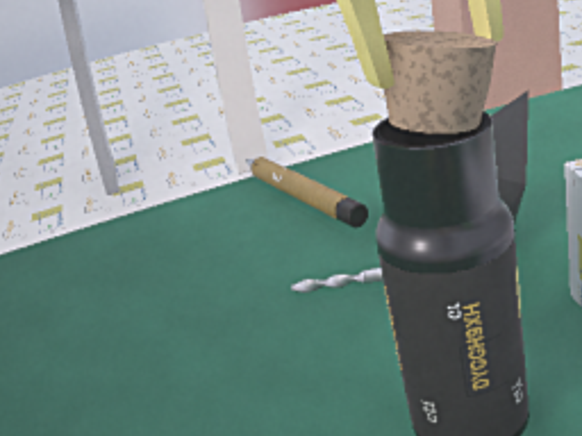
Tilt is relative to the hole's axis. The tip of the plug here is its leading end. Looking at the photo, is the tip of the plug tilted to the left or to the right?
To the left.
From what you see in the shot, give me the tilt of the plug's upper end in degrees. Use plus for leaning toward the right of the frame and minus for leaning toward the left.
9°
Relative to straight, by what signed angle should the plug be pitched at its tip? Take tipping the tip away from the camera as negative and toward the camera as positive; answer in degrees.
-5°
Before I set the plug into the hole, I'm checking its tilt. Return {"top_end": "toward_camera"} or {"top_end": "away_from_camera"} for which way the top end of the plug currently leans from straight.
{"top_end": "away_from_camera"}
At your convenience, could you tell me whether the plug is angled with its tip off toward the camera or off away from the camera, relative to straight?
Toward
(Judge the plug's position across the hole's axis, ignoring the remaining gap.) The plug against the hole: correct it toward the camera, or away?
away
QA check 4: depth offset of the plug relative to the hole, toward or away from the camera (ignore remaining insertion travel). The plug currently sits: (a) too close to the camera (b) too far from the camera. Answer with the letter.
a
